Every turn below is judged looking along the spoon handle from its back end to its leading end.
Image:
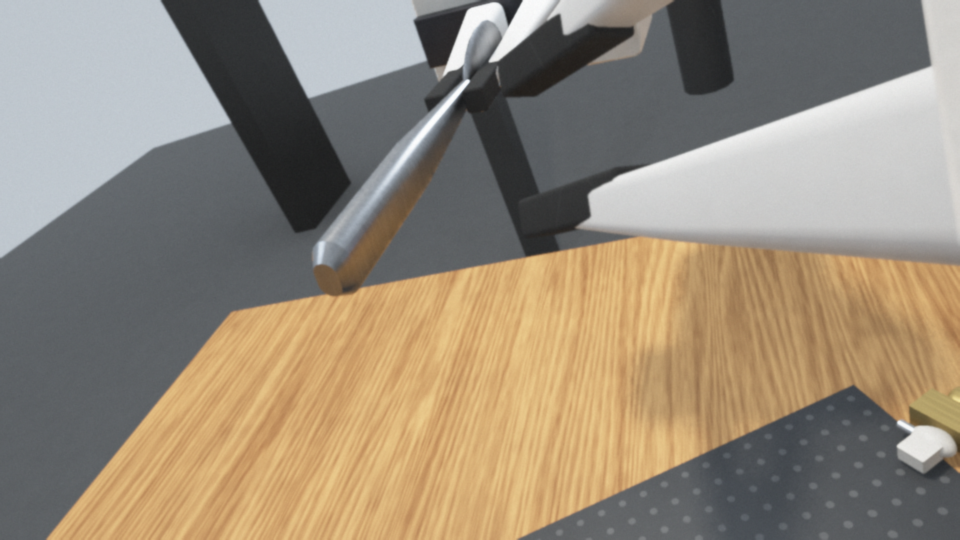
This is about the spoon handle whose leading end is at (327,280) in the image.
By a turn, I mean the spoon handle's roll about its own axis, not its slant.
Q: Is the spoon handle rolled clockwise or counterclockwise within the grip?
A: Counterclockwise
